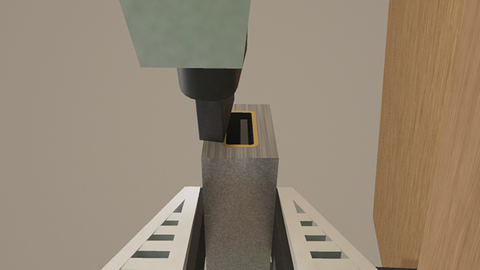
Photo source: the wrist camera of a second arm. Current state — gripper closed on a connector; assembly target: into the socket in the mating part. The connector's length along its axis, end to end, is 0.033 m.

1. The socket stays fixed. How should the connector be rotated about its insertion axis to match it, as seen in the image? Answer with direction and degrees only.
counterclockwise 9 degrees
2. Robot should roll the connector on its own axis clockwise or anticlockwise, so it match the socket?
anticlockwise
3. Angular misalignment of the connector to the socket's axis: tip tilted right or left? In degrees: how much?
1 deg right
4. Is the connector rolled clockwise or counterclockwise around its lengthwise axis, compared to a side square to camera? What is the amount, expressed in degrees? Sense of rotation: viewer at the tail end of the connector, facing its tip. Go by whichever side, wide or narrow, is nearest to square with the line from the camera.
13 deg clockwise
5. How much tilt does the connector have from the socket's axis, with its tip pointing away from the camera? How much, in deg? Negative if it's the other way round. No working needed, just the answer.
18
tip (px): (217, 118)
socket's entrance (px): (239, 127)
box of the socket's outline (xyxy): [225, 112, 254, 145]
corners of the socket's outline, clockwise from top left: (227, 112), (251, 112), (254, 145), (225, 144)
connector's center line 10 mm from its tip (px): (215, 76)
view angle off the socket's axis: 61 deg
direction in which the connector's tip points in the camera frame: [-0.01, 0.67, 0.75]
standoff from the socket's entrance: 2.0 mm
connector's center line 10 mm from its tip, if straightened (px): (216, 67)
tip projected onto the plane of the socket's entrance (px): (218, 127)
